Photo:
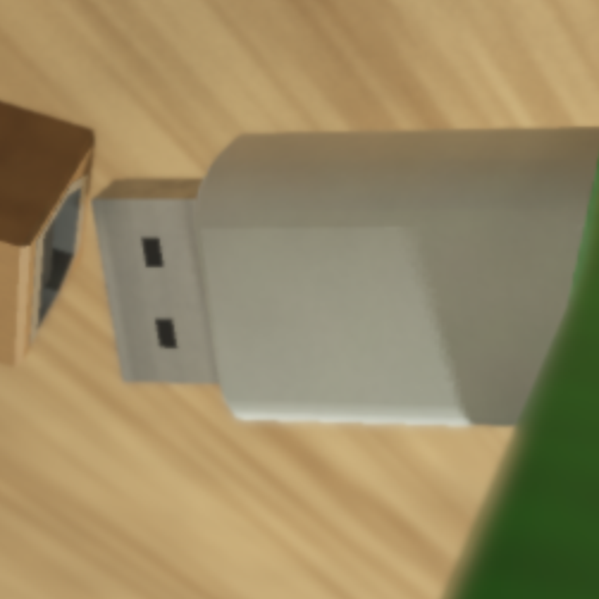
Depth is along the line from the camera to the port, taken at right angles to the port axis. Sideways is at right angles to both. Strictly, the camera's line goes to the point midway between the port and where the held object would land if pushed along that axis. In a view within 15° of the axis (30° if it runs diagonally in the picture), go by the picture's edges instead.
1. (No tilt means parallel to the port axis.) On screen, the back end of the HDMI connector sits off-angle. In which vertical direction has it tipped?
Up
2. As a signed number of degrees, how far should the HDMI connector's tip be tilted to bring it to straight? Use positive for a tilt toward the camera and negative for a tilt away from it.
+26.4°
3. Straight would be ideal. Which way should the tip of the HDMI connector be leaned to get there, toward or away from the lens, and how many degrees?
Toward the lens, 26.4°
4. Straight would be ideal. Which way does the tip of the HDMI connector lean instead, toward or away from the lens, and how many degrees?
Away from the lens, 26.4°
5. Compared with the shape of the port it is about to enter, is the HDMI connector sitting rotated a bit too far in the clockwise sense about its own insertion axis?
Yes
